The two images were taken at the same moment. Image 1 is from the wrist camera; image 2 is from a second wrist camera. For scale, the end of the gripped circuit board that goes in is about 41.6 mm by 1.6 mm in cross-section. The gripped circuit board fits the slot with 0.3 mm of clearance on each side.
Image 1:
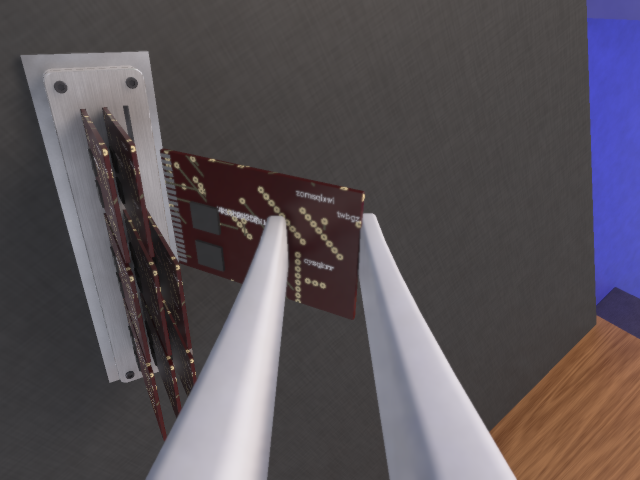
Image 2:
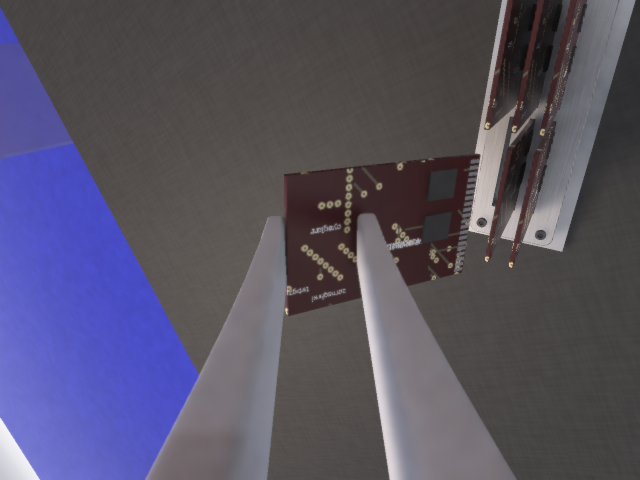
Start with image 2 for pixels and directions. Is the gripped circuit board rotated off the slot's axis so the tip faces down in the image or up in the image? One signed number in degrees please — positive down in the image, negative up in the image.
2

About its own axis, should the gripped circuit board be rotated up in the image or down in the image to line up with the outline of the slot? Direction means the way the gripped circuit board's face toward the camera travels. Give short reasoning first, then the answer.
Across its tip, its midline runs from (460, 270) to (479, 154)
Matched to the slot, that would run from (459, 269) to (481, 155)
So it's rolled about 2° up in the image
Answer: Down

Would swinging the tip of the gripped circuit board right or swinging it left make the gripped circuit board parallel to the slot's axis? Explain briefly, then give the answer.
Tip at (469, 215)
50 mm back along its center line: (338, 240)
If it were straight, that would be at (422, 282)
The difference has a component of 99.0 px left
At about 3.57 px/mm, that's 99.0 / 3.57 = 27.7 mm
Its rear end leans asin(27.7 / 50) = 34° that way, so its tip points right
Answer: Left

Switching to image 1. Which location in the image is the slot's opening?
(134, 153)

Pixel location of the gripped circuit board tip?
(171, 209)

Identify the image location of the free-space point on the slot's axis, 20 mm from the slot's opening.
(143, 166)

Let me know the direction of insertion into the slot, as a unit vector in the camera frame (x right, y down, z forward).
[-0.51, -0.42, 0.75]

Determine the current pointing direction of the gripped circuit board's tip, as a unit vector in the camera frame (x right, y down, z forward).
[-0.90, -0.24, 0.36]

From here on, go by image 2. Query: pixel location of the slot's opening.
(502, 163)

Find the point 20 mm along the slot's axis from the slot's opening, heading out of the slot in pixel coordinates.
(494, 174)

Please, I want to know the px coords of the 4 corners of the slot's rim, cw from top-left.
(509, 116), (515, 116), (496, 206), (491, 206)

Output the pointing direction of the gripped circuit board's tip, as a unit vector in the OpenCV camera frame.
[0.89, -0.16, 0.42]

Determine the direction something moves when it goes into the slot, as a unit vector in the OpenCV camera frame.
[0.50, -0.37, 0.79]

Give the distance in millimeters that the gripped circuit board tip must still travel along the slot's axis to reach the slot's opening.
70.2 mm

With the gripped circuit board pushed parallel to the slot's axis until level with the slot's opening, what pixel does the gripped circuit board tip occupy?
(505, 165)

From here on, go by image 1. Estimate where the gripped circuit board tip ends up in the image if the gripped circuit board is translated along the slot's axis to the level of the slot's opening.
(130, 152)
